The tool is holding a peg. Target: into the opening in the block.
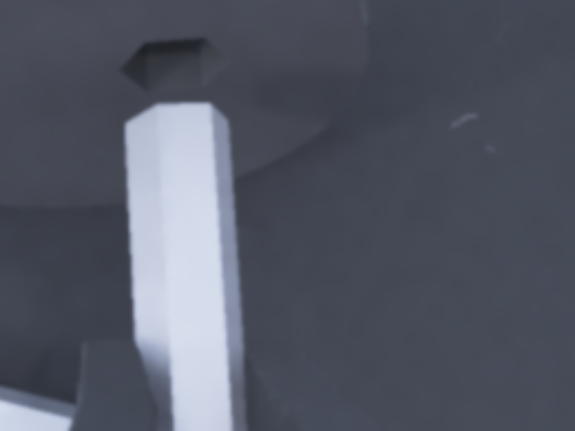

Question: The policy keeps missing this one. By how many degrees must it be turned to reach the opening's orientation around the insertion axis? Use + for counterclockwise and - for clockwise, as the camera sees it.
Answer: 8°
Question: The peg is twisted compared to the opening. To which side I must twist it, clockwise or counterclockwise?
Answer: Counterclockwise
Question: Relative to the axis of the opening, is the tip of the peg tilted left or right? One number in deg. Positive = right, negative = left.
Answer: -1
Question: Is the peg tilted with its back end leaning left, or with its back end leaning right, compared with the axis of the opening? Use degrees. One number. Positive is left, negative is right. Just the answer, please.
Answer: -1
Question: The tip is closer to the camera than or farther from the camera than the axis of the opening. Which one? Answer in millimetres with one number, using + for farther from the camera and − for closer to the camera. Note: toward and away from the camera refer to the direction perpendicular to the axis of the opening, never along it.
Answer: -0.4
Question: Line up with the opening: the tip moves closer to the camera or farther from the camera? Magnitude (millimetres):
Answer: 0.4 mm farther
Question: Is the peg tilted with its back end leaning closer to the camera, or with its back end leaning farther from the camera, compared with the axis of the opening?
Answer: farther
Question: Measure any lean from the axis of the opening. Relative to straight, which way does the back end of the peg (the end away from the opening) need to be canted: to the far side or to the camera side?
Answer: Camera side
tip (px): [176, 122]
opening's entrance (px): [174, 66]
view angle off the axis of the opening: 60°
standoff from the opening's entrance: 9.9 mm
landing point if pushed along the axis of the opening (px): [174, 65]
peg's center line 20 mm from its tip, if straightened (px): [181, 243]
